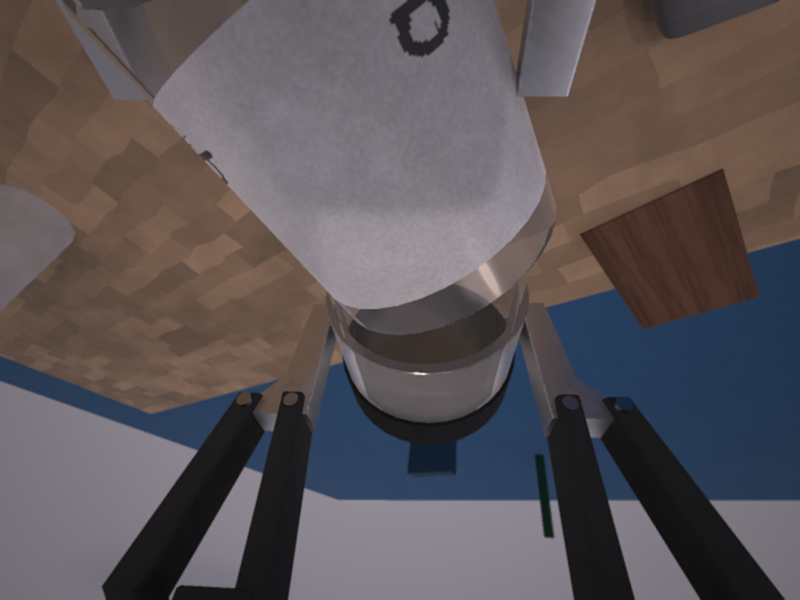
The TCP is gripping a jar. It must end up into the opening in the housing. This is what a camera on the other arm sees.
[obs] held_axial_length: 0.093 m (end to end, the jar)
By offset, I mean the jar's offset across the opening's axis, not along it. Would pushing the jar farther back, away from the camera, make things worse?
No
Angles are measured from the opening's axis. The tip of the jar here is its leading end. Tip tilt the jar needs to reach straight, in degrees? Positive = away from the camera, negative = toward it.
+5.5°
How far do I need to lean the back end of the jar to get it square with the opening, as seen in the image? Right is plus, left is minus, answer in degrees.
25.8°
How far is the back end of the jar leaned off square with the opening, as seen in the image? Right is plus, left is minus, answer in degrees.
-25.8°
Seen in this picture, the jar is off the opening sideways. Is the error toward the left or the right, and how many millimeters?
Toward the right, 5.2 mm
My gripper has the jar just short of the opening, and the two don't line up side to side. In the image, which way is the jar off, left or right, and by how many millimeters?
Right, 5.2 mm
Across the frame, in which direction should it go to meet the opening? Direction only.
left
